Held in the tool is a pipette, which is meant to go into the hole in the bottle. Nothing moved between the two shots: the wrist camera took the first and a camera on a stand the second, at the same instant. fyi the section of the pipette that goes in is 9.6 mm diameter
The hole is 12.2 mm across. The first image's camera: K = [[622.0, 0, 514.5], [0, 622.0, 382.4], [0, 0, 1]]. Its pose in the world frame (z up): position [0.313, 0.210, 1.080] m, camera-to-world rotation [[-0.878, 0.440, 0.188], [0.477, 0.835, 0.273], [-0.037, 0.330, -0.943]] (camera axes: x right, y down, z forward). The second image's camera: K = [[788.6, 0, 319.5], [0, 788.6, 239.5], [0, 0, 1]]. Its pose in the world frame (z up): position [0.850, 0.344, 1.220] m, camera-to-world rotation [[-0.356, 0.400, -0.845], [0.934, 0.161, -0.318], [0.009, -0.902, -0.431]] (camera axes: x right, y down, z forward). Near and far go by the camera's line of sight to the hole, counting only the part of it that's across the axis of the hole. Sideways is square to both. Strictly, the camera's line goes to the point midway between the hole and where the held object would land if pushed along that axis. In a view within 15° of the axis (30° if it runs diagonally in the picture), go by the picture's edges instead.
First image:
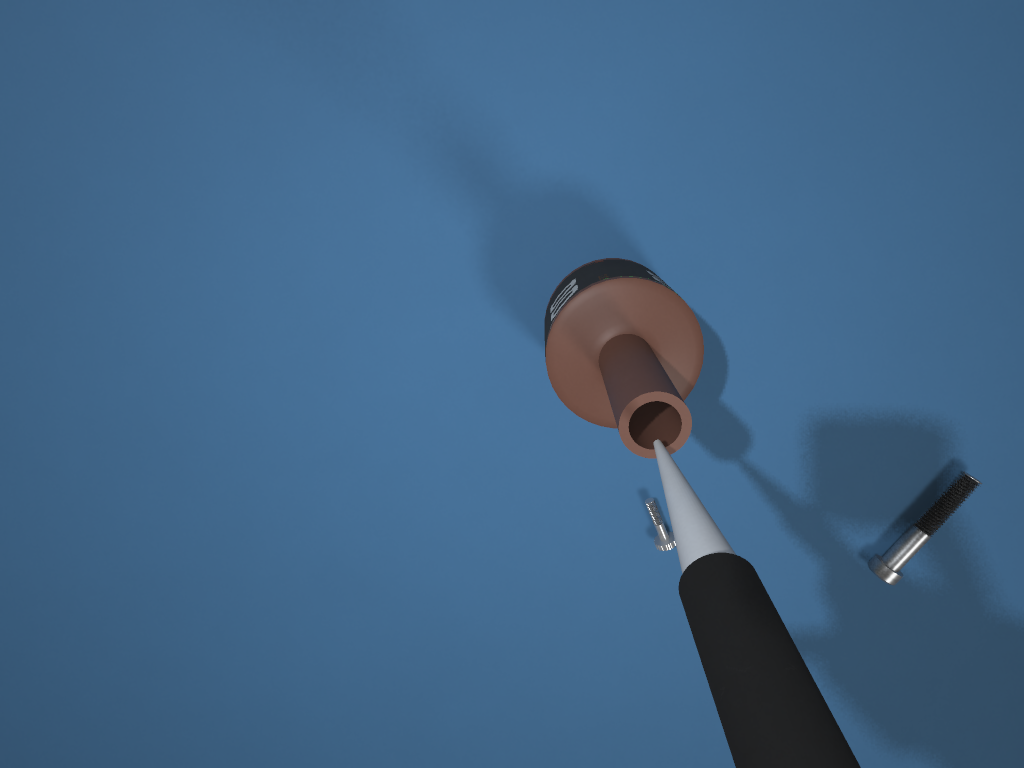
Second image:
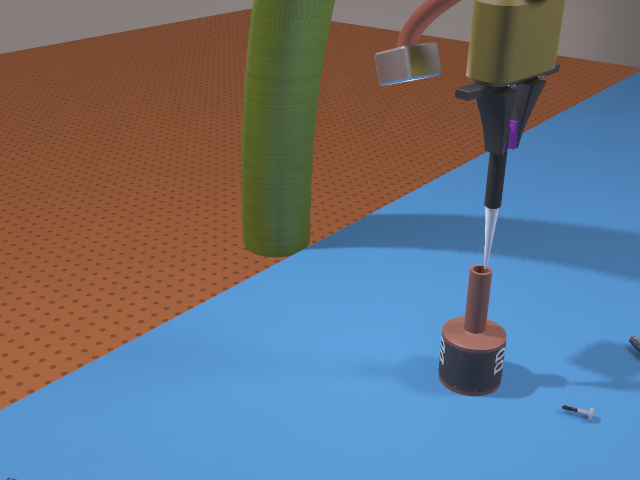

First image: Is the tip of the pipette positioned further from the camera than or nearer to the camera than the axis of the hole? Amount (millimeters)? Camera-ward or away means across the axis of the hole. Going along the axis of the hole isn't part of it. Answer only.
3.3 mm further

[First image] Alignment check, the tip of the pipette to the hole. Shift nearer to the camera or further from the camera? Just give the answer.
nearer

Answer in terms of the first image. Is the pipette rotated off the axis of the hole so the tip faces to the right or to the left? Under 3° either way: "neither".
neither

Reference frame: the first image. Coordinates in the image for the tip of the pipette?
[657, 443]

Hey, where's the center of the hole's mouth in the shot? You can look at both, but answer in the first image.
[655, 425]

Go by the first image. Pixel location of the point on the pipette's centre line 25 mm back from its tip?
[681, 498]

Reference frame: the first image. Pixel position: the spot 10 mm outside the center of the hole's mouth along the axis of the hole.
[663, 444]

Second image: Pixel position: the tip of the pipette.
[485, 268]

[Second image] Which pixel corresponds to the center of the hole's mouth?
[481, 269]

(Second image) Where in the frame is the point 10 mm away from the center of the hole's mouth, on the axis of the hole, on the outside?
[482, 257]

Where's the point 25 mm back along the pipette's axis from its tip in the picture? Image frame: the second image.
[488, 238]

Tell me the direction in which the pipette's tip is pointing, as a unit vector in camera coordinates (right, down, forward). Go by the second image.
[-0.01, 0.90, 0.43]

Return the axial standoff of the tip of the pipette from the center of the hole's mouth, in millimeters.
2.1

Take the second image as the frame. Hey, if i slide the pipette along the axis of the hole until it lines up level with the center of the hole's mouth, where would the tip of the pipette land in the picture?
[485, 271]

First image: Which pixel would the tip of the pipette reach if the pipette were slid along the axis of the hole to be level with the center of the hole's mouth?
[656, 439]

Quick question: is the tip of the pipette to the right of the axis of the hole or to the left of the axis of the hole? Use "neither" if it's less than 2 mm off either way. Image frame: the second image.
right
